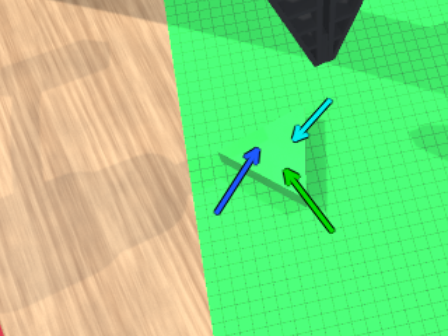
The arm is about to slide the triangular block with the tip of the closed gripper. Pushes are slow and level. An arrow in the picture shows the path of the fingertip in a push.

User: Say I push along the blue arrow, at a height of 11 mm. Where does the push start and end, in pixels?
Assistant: From [217, 212] to [257, 150]

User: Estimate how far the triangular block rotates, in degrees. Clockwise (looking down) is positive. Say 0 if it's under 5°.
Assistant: 37
